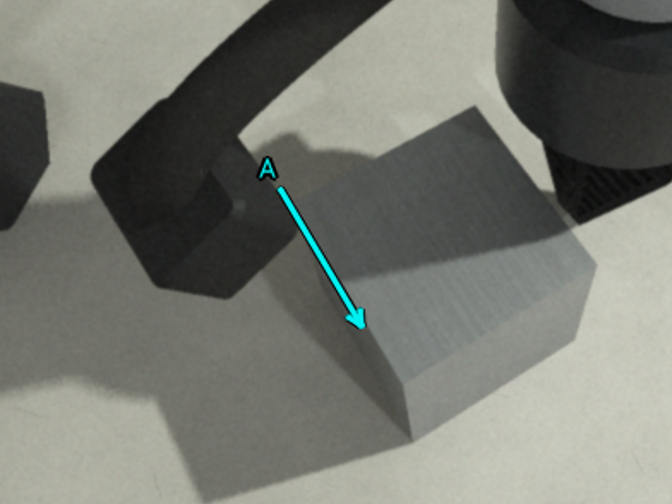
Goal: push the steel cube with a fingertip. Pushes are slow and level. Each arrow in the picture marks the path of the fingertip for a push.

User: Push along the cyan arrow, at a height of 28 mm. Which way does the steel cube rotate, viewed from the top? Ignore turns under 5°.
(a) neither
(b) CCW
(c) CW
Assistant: b
